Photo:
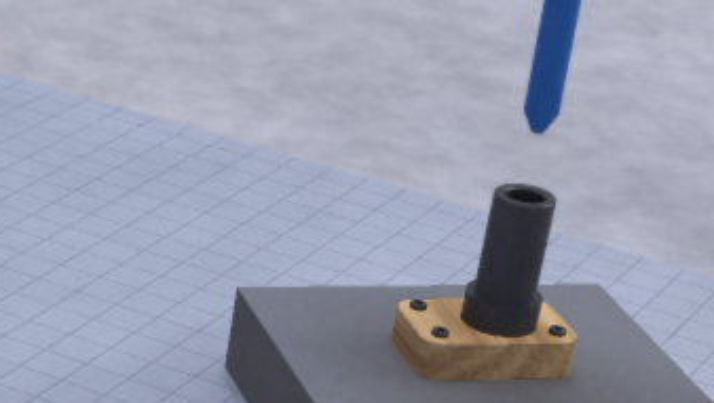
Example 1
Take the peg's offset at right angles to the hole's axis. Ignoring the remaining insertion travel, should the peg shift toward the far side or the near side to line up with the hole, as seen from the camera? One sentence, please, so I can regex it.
It should shift toward the near side.

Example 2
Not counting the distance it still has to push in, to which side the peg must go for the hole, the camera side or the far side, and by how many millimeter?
To the camera side, 3.4 mm.
